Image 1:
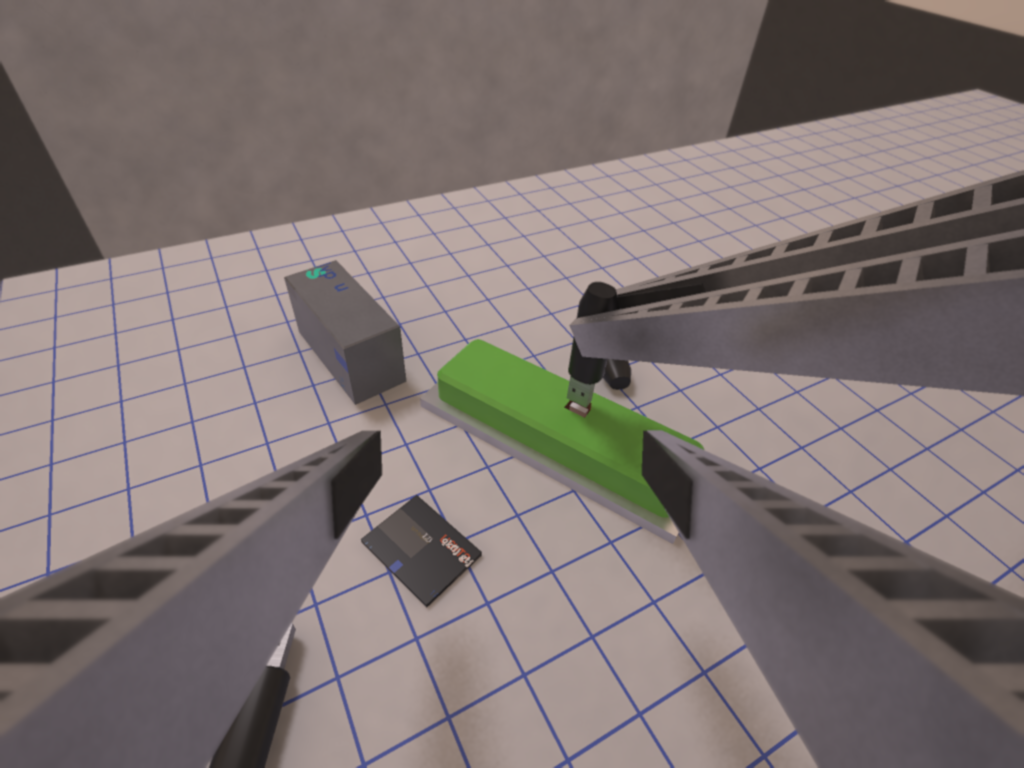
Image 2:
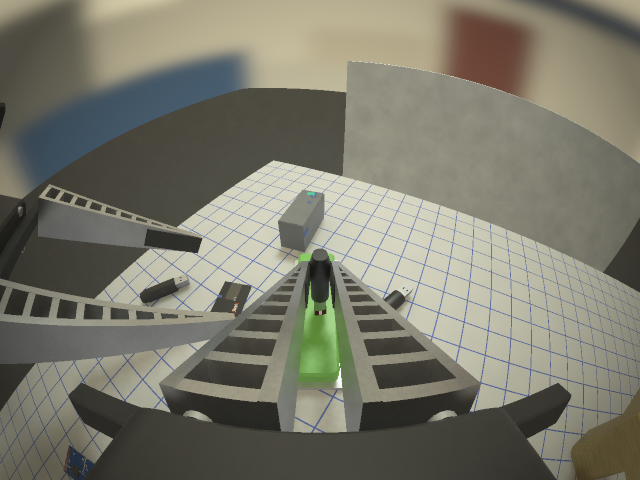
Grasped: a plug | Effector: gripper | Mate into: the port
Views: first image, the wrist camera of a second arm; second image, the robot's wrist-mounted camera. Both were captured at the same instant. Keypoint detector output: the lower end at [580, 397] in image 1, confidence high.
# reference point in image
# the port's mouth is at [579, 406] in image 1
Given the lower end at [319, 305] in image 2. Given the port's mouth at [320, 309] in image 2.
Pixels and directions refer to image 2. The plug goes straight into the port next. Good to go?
Yes. It's lined up and straight, so slide it straight in.
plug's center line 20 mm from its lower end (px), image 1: [588, 356]
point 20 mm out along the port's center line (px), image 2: [320, 291]
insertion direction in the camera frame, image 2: [0.00, 0.75, 0.67]
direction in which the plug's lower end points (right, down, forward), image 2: [0.00, 0.74, 0.67]
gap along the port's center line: 5 mm
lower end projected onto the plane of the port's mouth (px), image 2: [319, 309]
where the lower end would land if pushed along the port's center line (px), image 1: [579, 406]
